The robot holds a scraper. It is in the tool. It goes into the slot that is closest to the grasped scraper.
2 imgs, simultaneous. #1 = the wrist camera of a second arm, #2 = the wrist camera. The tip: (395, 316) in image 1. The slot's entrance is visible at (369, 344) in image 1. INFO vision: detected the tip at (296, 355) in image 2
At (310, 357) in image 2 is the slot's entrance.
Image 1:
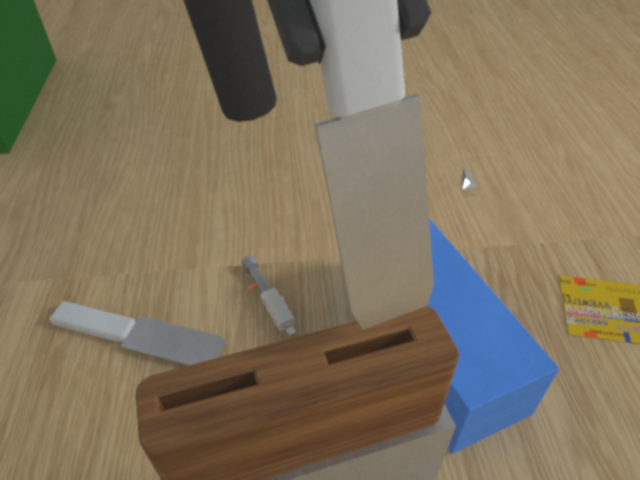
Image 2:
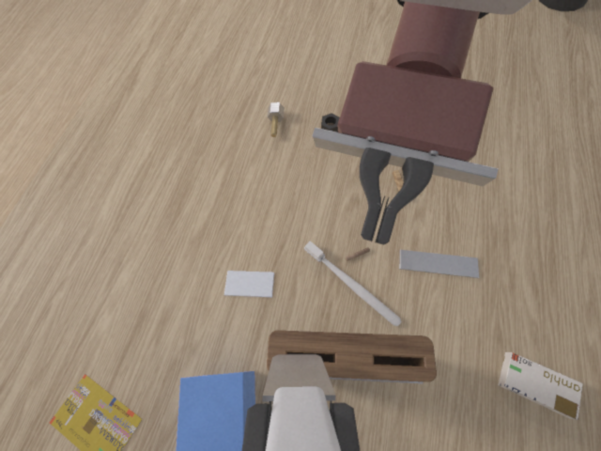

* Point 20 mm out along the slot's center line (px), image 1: (373, 306)
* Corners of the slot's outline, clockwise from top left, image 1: (323, 350), (408, 327), (414, 339), (328, 363)
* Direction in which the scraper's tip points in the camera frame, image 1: [0.17, 0.80, 0.57]
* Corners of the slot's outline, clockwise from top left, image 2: (286, 351), (335, 353), (335, 362), (286, 360)
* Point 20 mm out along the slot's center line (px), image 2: (309, 356)
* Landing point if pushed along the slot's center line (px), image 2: (298, 355)
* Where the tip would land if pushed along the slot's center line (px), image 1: (391, 339)
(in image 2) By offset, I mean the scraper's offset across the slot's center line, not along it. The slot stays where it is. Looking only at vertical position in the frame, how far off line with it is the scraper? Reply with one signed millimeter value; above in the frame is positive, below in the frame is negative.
+0.7 mm
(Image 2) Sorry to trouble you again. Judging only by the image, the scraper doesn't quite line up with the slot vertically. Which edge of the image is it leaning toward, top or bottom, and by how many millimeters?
Top, 0.7 mm
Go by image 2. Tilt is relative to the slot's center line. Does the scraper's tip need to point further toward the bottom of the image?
Yes
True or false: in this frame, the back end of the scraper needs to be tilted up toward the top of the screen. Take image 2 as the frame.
True
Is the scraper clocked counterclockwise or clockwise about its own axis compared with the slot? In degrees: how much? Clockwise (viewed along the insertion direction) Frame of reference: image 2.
2 deg counterclockwise
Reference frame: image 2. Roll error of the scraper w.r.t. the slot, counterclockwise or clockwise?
Counterclockwise
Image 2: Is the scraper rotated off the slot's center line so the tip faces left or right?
Left
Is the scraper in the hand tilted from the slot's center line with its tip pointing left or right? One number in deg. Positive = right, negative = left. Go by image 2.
-5
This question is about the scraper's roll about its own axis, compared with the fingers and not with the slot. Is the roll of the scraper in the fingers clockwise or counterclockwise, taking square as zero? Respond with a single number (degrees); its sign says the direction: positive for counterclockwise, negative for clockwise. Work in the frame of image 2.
0
